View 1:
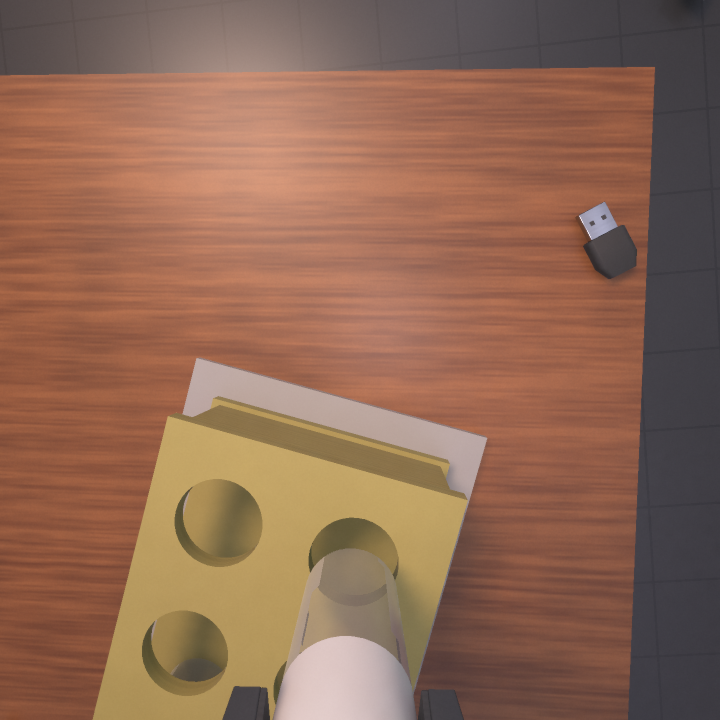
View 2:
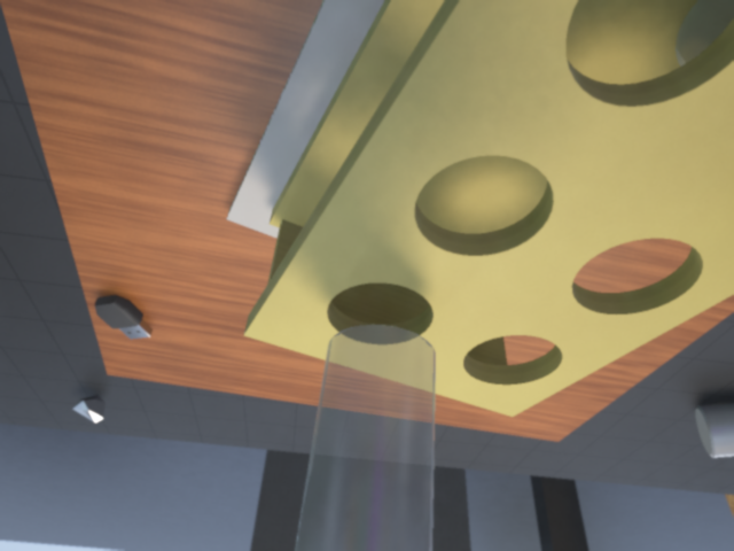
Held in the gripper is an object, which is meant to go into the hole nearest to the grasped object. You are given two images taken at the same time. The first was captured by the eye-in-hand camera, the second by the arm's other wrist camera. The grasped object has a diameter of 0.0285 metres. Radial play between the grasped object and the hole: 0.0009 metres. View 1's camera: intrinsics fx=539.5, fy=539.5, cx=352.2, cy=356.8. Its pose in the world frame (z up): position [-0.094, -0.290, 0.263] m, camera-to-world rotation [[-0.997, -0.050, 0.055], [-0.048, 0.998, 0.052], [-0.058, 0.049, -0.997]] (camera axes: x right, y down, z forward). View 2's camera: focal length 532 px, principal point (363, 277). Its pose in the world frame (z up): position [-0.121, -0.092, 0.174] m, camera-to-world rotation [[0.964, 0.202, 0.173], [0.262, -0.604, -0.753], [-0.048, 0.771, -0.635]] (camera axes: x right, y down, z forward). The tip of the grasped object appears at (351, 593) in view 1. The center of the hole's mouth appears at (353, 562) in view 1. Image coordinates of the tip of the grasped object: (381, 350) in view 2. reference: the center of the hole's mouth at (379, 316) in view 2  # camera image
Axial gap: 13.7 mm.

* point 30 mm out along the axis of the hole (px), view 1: (347, 608)
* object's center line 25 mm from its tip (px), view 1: (349, 634)
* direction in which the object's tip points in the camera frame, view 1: [0.02, 0.00, 1.00]
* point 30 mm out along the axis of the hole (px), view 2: (376, 414)
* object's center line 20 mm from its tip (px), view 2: (375, 423)
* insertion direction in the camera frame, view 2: [0.05, -0.77, 0.64]
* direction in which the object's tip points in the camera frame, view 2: [0.10, -0.79, 0.60]
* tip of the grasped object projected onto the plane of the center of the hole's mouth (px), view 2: (383, 308)
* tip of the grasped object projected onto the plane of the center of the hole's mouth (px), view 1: (353, 573)
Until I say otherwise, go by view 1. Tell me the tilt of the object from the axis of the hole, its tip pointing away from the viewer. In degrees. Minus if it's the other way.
3.2
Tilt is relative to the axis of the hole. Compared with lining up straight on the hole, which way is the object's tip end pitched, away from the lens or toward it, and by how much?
Away from the lens, 3.2°
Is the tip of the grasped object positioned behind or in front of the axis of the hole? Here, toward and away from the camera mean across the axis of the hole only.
behind
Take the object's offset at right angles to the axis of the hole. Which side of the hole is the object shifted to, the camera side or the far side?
The far side, 3.8 mm.
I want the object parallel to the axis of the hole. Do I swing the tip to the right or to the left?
right
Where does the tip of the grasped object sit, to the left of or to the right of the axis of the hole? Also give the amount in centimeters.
right, 0.05 cm
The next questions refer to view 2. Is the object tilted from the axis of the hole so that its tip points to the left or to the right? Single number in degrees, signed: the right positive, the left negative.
3.0
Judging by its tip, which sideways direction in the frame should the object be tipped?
Left
